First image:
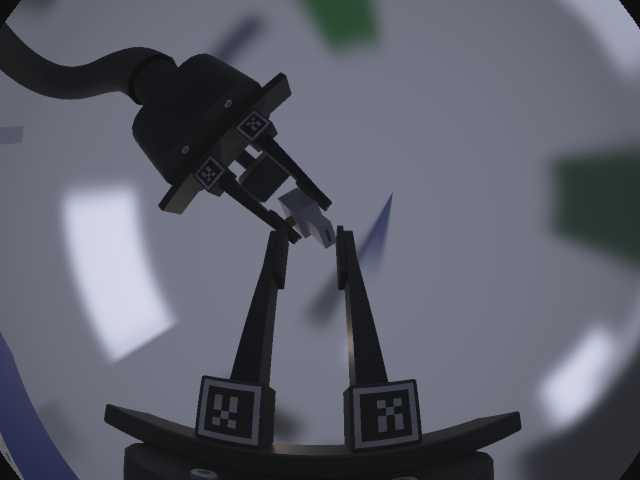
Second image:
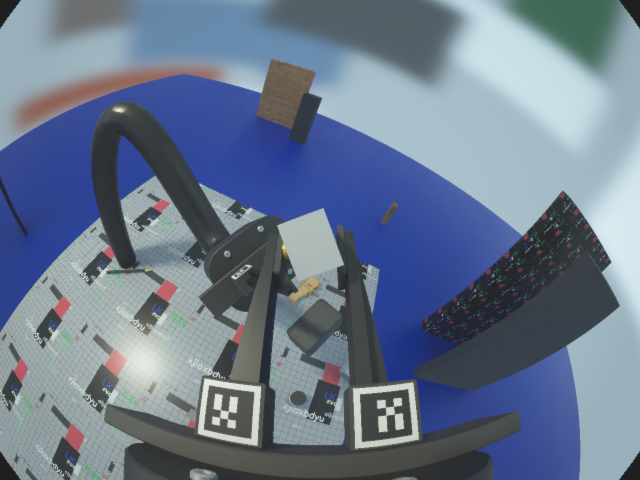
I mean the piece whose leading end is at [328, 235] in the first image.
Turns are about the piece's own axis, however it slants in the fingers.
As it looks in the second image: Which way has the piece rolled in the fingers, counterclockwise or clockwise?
Counterclockwise
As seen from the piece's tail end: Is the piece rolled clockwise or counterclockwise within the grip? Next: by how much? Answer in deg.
20° counterclockwise
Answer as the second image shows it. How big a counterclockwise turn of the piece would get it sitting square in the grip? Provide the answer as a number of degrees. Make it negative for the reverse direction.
-20
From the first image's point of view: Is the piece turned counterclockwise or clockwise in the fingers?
Clockwise
